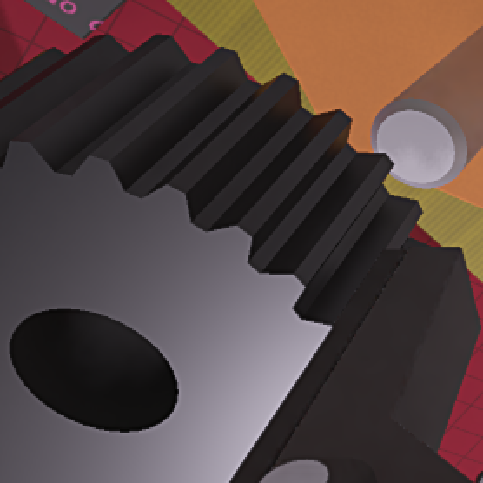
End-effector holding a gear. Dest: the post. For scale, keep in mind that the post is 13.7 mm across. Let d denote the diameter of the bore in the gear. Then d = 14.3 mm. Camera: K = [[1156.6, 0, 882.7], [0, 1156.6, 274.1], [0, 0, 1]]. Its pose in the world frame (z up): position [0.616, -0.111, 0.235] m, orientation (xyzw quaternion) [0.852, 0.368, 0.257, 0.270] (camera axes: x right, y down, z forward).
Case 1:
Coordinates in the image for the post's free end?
x=415, y=147

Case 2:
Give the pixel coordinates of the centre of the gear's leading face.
x=212, y=242

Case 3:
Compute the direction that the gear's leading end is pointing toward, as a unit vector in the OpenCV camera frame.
[0.00, -0.56, 0.83]

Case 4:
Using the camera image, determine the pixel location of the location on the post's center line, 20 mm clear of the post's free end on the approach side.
x=361, y=200

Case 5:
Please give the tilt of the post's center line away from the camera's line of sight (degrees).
28

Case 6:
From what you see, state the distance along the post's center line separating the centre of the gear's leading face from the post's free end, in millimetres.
45

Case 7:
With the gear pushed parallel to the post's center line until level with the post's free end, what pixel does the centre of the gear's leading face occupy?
x=372, y=110

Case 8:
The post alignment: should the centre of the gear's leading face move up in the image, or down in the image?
down

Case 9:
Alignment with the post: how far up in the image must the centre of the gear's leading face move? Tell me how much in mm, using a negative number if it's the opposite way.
-5

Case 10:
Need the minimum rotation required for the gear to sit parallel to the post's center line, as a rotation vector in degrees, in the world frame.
[-5, -5, -2]

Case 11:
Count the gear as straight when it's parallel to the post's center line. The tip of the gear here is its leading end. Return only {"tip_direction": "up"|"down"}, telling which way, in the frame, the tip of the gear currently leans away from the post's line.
{"tip_direction": "up"}

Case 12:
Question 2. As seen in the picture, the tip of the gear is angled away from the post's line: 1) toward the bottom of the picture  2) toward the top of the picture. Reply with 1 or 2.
2

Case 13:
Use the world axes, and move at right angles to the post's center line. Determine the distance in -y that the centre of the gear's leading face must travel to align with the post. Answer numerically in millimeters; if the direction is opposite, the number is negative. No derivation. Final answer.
0

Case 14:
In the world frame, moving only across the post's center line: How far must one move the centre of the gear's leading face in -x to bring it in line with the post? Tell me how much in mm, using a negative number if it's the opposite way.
-7

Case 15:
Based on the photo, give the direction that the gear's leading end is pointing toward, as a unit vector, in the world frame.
[0.26, 0.10, -0.96]

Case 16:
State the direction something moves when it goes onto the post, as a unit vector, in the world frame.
[0.35, 0.00, -0.94]

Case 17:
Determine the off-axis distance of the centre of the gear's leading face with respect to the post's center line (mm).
7
